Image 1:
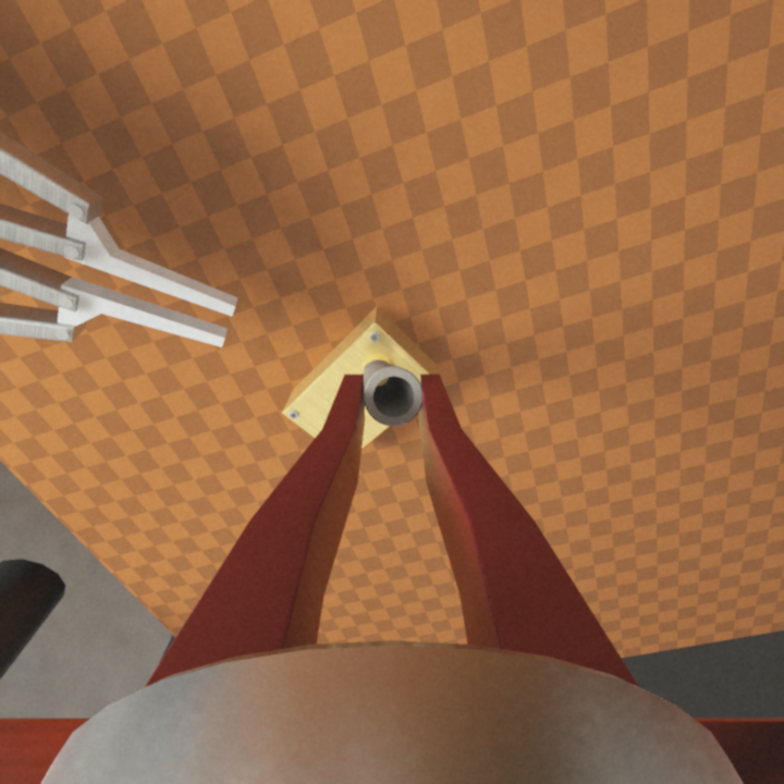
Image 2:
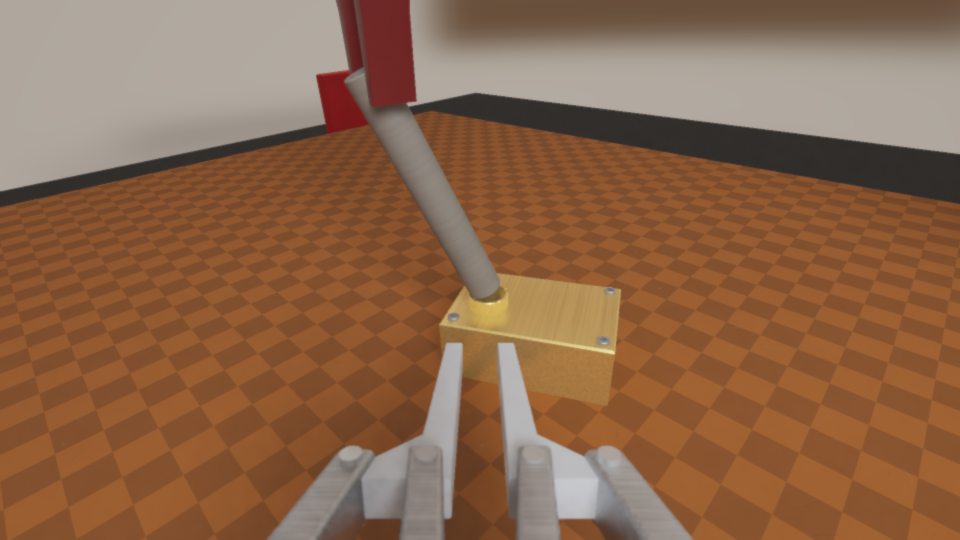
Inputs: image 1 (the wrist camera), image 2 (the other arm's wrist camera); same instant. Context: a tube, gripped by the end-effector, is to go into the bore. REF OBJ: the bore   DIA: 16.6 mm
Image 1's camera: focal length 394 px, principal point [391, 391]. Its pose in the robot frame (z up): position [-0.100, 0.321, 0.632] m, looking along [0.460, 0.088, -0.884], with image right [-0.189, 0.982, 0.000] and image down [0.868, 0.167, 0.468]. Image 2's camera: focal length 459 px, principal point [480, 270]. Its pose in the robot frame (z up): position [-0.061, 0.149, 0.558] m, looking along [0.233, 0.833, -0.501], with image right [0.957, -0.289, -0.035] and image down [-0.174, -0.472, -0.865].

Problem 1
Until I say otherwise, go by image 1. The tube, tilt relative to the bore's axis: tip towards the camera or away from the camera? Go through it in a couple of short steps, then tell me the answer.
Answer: If it were straight, the tube would be seen about 26° from end-on
It's seen about 4° from end-on
Its tail end leans 26 - 4 = 22° towards the camera, so its tip points away from the camera
Answer: Away
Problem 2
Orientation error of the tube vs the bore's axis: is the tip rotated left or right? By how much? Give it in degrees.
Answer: Left, 2°
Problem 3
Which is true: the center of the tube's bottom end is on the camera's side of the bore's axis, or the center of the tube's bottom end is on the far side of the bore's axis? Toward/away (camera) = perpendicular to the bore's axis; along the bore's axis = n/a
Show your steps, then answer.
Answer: Image 1: tip at [378, 375], bore at [378, 375]
Image 2: tip at [484, 286], bore at [488, 292]
Let g be the gap along the axis, d the offset away from image 1's camera, and s the offset to the right in image 1
s ≈ 0.0 mm
In image 1 it looks 0.1 mm out along the axis: 0.43 g + 0.9 d = 0.1
In image 2 it looks 2.9 mm out along the axis: 0.84 g + 0.21 d + 0.5 s = 2.9
Solving: g = 3.9 mm, d = -1.7 mm
Answer: Camera's side
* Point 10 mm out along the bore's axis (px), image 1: [377, 383]
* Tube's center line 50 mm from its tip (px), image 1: [382, 381]
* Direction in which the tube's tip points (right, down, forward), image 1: [-0.07, -0.09, 0.99]
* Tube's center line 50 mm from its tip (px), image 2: [438, 204]
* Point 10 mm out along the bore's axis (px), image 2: [487, 275]
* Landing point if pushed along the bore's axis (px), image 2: [485, 293]
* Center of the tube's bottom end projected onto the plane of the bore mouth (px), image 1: [378, 372]
